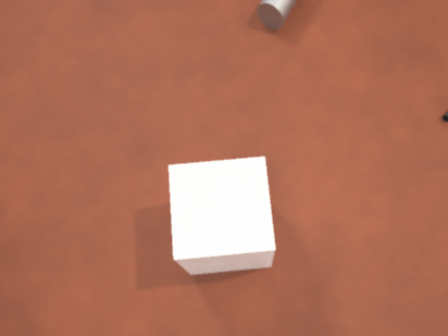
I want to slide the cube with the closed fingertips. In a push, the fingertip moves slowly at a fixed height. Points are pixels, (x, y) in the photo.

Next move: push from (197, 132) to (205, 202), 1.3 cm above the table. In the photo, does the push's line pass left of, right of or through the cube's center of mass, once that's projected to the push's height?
Left of it

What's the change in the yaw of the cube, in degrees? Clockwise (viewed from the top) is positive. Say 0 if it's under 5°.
-34
